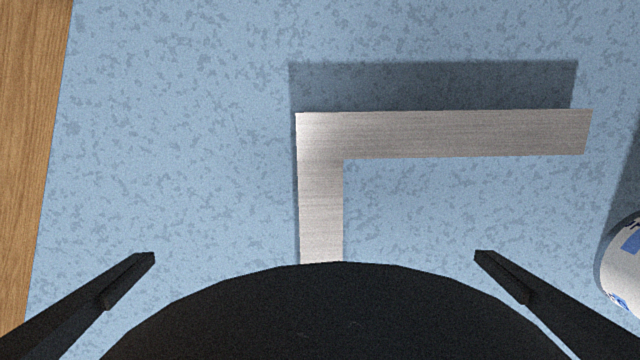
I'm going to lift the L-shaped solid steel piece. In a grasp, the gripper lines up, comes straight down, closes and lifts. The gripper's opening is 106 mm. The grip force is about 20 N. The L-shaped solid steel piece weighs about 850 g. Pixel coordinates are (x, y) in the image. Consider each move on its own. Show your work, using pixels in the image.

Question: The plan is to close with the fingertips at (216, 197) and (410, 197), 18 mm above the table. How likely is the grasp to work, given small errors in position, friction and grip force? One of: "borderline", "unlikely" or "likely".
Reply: Way in: clear.
Between the pads: nothing. They close 3 mm short of it.
Answer: unlikely

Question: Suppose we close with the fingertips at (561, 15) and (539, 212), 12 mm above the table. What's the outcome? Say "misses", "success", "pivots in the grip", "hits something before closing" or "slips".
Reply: Way in: clear.
The fingers overlap it by 4 mm from their tips.
Width at the pads: 24 mm
Once gripped, the pads press on it head-on.
Weight: about 850 g
Center of mass: (382, 194), 96 mm horizontally from the middle of where it's gripped
That's more twist than the pads can resist.
Answer: pivots in the grip
